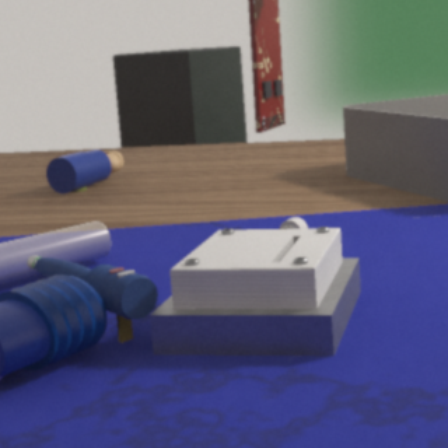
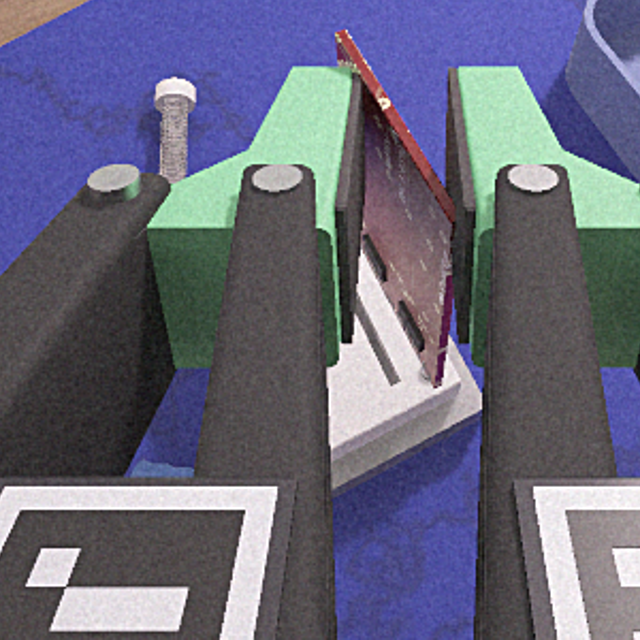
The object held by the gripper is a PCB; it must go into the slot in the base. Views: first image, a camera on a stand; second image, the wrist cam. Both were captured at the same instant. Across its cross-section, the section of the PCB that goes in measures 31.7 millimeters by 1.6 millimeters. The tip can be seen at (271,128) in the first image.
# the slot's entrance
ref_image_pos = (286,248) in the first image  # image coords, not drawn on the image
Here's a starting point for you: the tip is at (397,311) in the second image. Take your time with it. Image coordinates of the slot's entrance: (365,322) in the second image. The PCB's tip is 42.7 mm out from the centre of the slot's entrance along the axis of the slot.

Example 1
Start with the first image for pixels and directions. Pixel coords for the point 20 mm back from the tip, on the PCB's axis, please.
(267,64)
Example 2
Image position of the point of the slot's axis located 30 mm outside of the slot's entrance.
(281,160)
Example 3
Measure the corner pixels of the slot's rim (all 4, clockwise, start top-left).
(293,236), (301,235), (279,262), (271,262)
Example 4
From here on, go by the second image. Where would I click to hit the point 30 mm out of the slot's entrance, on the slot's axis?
(361,274)
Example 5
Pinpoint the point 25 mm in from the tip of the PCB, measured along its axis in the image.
(396,252)
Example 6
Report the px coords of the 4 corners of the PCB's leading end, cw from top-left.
(358,244), (365,241), (442,385), (434,389)
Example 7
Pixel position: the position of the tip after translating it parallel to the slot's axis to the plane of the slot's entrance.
(396,373)
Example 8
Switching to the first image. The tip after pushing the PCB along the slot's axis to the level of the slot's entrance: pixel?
(280,260)
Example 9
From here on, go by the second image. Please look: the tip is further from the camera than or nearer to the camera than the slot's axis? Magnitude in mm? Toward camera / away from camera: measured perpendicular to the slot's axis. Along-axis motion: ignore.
12.7 mm nearer
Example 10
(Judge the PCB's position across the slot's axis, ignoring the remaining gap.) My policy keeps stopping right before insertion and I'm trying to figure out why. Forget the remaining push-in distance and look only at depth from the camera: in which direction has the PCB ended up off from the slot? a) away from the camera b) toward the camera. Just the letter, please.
b
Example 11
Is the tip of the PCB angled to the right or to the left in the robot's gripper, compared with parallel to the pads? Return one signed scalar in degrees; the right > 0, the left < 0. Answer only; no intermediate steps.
0
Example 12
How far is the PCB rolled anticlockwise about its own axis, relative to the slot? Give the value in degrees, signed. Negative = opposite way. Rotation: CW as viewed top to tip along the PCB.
0
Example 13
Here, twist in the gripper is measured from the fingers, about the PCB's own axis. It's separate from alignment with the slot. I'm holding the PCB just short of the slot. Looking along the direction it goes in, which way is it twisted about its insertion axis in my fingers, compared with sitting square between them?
Counterclockwise
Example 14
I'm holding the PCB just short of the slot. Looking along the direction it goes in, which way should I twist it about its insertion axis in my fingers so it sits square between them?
Clockwise
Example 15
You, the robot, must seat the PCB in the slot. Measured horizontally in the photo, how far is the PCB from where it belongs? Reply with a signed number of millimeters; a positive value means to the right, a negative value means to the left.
+6.9 mm
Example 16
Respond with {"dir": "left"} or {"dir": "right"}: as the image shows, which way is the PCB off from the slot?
{"dir": "right"}
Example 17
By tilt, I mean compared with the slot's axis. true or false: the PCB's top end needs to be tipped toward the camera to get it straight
true
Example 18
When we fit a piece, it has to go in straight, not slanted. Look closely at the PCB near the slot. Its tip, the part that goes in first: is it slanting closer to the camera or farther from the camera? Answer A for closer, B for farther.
A
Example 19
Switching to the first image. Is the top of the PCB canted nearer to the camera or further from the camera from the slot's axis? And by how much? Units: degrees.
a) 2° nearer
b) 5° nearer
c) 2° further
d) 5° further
c
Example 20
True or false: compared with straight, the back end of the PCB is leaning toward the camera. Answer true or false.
false
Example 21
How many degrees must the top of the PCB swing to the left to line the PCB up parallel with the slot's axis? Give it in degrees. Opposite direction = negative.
+1
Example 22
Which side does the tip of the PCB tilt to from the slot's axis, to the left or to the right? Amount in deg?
1° left
